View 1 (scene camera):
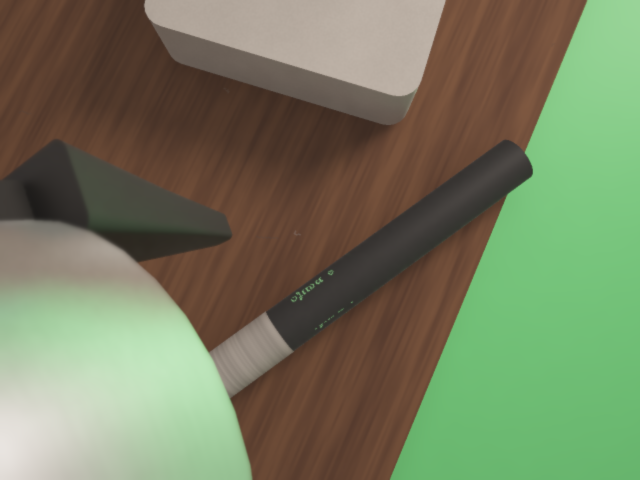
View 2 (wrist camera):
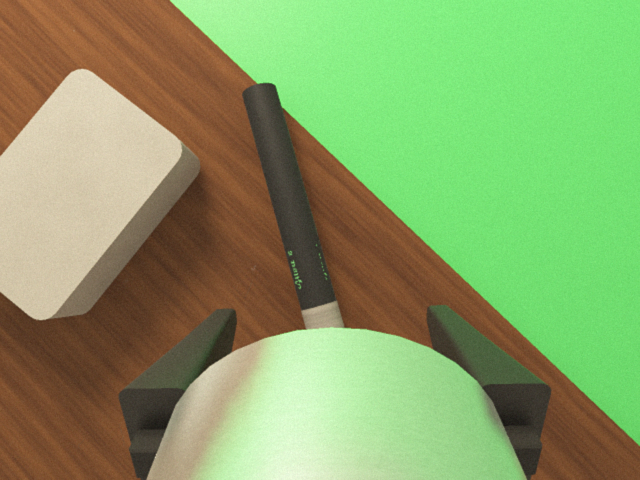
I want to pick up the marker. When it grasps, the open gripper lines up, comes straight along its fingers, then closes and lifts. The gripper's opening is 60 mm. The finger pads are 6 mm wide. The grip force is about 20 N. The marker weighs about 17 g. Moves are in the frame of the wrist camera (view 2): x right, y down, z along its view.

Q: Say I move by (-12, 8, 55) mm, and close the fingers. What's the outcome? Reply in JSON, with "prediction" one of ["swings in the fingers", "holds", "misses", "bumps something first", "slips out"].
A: {"prediction": "holds"}
